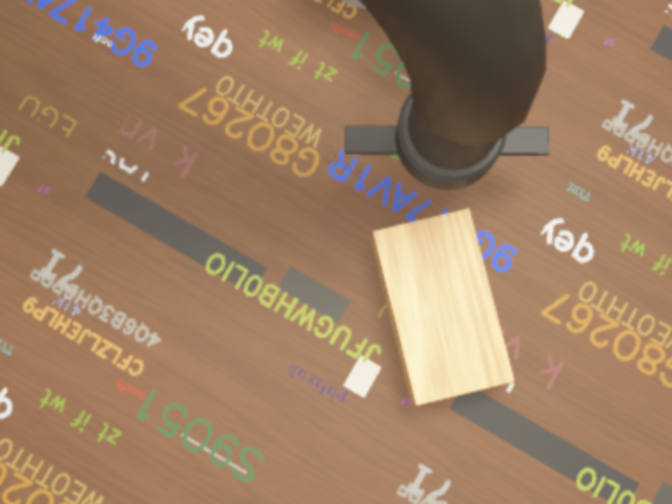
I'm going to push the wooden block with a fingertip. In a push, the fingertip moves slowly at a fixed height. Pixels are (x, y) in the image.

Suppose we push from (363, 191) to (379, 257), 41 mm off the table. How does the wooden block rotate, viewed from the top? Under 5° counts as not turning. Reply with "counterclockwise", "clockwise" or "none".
counterclockwise

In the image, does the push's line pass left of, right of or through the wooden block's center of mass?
Left of it

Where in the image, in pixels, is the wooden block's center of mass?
(439, 307)

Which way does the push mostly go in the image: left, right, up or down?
down
